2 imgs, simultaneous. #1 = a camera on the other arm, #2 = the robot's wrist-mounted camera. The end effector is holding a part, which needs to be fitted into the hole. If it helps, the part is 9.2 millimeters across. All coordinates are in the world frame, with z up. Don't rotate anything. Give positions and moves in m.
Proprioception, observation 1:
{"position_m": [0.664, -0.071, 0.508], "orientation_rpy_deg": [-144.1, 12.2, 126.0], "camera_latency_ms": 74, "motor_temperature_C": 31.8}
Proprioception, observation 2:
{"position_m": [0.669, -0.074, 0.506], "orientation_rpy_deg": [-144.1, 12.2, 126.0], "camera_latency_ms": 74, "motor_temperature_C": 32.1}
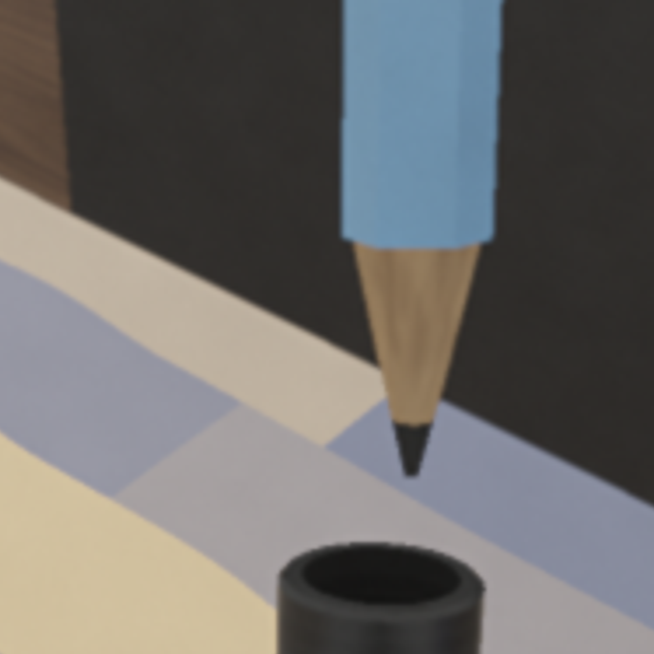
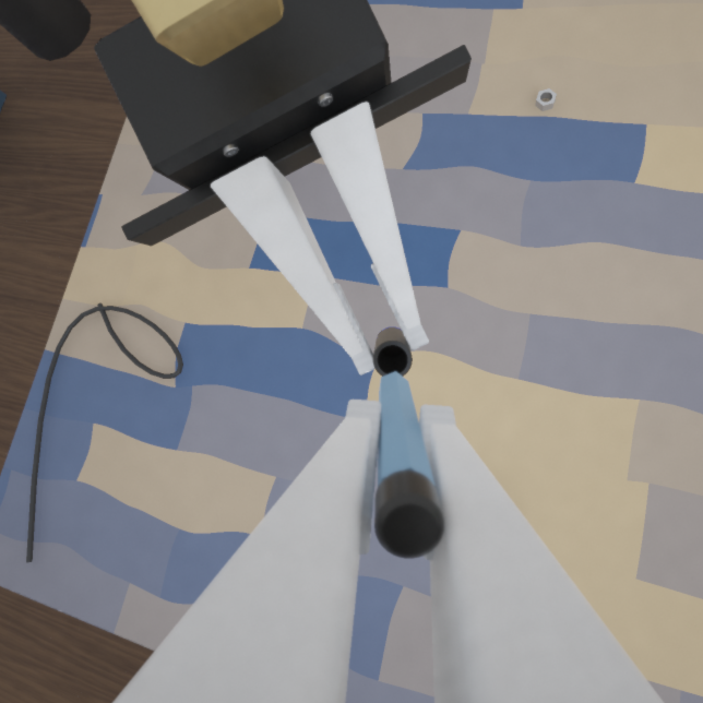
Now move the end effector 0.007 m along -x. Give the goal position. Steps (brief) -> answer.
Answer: Now at [0.669, -0.074, 0.506]
Move by [-0.007, 0.000, 0.000]
x: 0.669 - 0.007 = 0.662
y: -0.074 + 0.000 = -0.074
z: 0.506 + 0.000 = 0.506
So: [0.662, -0.074, 0.506]
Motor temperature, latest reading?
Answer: 32.1 C
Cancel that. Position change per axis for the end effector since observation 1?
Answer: [0.005, -0.003, -0.002]
